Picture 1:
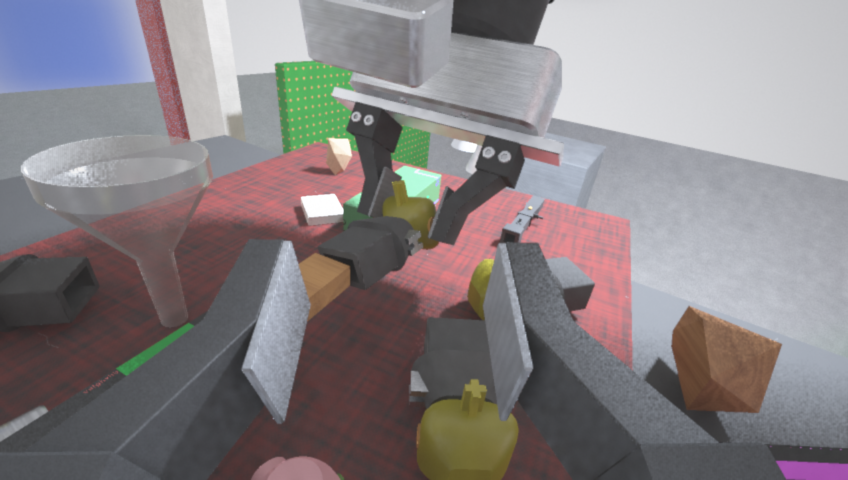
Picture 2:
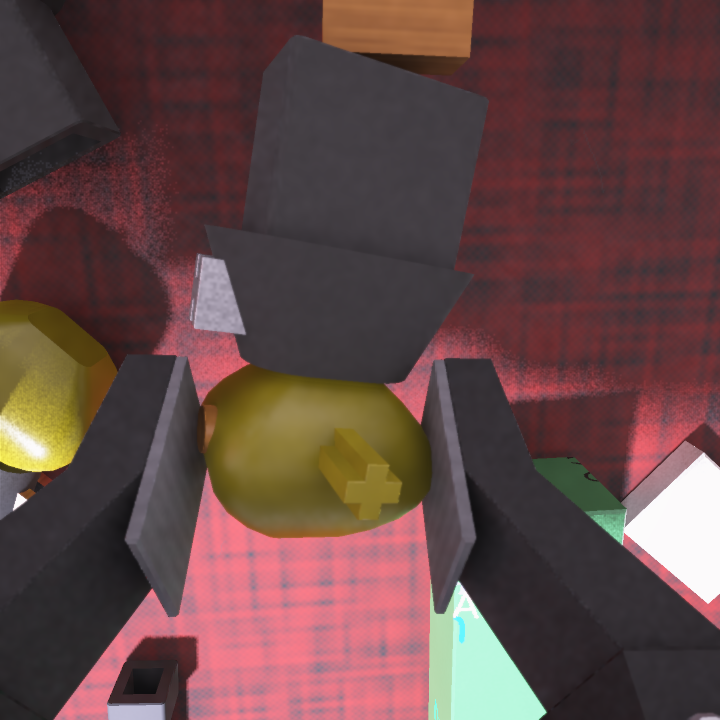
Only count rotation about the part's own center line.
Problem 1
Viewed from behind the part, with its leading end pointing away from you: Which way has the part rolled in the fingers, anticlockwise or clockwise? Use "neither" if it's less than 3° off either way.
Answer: Clockwise
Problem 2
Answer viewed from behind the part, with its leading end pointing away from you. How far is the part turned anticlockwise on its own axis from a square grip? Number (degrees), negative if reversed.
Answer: -18
